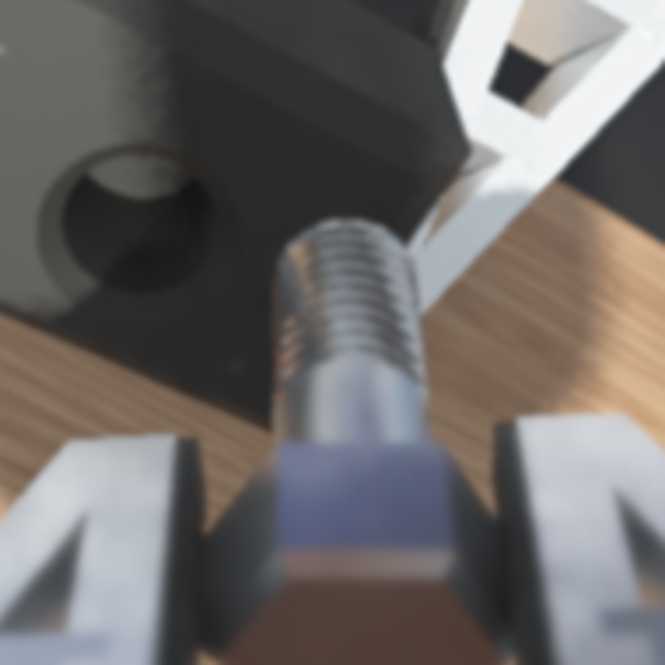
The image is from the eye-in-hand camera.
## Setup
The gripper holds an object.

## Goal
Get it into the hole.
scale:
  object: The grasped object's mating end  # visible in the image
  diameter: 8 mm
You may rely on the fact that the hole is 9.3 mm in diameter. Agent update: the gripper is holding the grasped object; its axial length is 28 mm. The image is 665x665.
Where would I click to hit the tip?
(344, 276)
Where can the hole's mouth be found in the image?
(139, 237)
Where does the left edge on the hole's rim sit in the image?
(60, 242)
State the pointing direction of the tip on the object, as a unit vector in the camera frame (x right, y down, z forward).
[0.00, -0.67, 0.74]
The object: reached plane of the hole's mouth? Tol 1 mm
no
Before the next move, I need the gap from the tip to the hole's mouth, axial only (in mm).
8
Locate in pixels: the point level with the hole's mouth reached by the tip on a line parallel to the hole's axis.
(334, 212)
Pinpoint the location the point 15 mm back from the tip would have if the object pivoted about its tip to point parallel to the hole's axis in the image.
(370, 433)
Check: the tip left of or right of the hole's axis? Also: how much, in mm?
12 mm right
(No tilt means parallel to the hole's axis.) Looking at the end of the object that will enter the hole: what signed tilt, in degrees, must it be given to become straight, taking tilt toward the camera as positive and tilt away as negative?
-7°
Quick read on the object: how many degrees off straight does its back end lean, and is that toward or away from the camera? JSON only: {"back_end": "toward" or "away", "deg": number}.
{"back_end": "away", "deg": 7}
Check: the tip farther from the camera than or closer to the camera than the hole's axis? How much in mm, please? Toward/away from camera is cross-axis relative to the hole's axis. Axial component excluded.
1 mm closer
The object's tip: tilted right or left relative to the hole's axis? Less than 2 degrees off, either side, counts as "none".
right
